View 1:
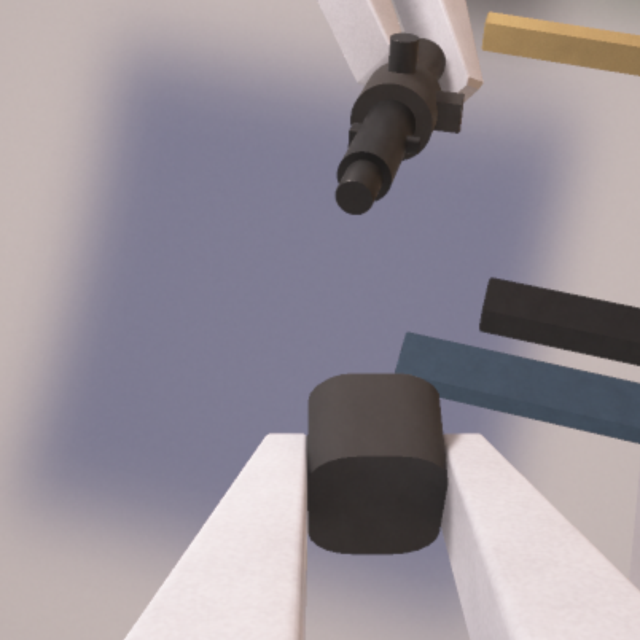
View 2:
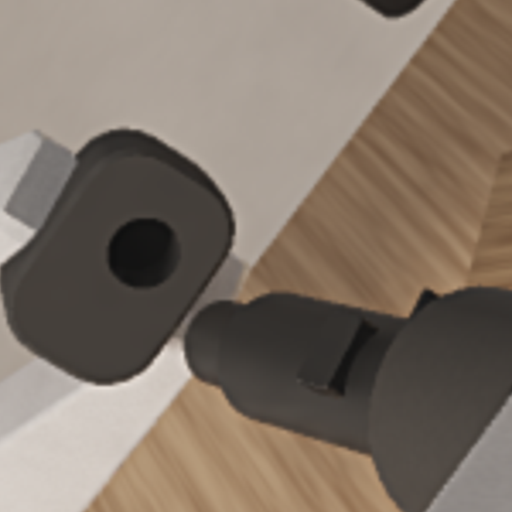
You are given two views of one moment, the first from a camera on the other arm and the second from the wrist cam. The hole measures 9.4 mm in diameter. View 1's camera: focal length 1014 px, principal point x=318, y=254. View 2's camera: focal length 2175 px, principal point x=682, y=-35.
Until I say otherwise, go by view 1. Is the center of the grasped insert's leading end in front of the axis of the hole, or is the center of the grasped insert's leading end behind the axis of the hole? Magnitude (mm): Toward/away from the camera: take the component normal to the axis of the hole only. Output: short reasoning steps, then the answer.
View 1: tip at x=353, y=198, hole at x=378, y=434
View 2: tip at x=219, y=342, hole at x=144, y=253
Let g be the gap along the axis, d the offset away from view 1's camera, and s the offset to the right in view 1
s ≈ -2.7 mm
In view 1 it looks 50.7 mm out along the axis: 0.83 g - 0.55 d - 0.01 s = 50.7
In view 2 it looks 2.5 mm across the axis (right is positive): 0.9 d + 0.43 s = 2.5
Solving: g = 63.7 mm, d = 4.1 mm
Answer: 4.1 mm behind
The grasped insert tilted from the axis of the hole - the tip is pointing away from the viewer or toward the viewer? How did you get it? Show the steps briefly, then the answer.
Tip at x=353, y=198
50 mm back along its center line: x=395, y=114
If it were straight, that would be at x=349, y=62
The difference has a component of 45.9 px away from the viewer
At about 3.17 px/mm, that's 45.9 / 3.17 = 14.5 mm
Its back end leans asin(14.5 / 50) = 17° that way, so its tip points toward the viewer
Answer: Toward
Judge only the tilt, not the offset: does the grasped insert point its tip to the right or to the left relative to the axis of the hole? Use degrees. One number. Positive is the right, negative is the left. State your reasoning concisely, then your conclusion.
Tip at x=353, y=198
50 mm back along its center line: x=395, y=114
If it were straight, that would be at x=349, y=62
The difference has a component of 44.7 px to the right
At about 3.92 px/mm, that's 44.7 / 3.92 = 11.4 mm
Its back end leans asin(11.4 / 50) = 13° that way, so its tip points to the left
Answer: -13
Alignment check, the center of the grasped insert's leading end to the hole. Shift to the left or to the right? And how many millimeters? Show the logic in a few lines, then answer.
Tip at x=353, y=198, hole at x=378, y=434
Gap along the axis ≈ 63.6 mm
Pushed straight in, it lands at x=362, y=448
Its miss has a component of 15.9 px to the left
Scale that way ≈ 5.8 px/mm
Offset = 15.9 / 5.8 = 2.7 mm
Answer: 2.7 mm right
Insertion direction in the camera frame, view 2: [-0.34, -0.10, 0.93]
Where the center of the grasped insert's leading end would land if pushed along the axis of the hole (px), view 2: x=147, y=215
